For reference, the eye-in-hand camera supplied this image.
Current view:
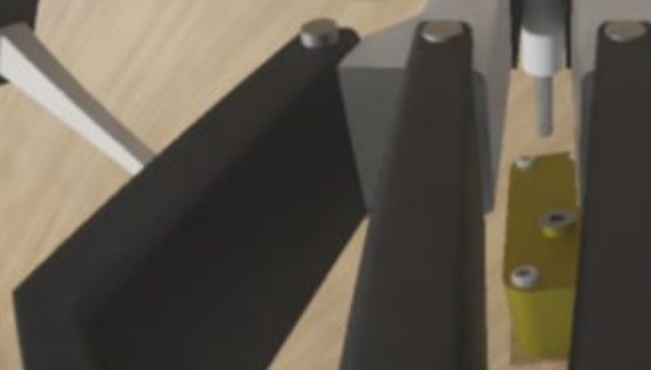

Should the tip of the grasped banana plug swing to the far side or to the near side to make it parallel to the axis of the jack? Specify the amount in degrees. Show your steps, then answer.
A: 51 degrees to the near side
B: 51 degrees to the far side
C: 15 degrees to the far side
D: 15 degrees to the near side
If it were straight, the grasped banana plug would be seen about 68° from end-on
It's seen about 53° from end-on
Its tail end leans 68 - 53 = 15° to the near side, so its tip points to the far side
=> D
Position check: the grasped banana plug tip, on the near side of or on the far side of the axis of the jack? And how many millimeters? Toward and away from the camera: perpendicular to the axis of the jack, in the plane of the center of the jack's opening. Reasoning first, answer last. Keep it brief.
Tip at x=544, y=134, jack at x=557, y=218
Gap along the axis ≈ 26.5 mm
Pushed straight in, it lands at x=559, y=233
Its miss has a component of 15.6 px to the near side
Scale that way ≈ 1.99 px/mm
Offset = 15.6 / 1.99 = 7.8 mm
=> Near side, 7.8 mm
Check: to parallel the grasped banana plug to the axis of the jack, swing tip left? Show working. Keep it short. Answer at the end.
Tip at x=544, y=134
30 mm back along its center line: x=543, y=14
If it were straight, that would be at x=524, y=4
The difference has a component of 16.0 px right
At about 4.8 px/mm, that's 16.0 / 4.8 = 3.3 mm
Its tail end leans asin(3.3 / 30) = 6° that way, so its tip points left
=> No
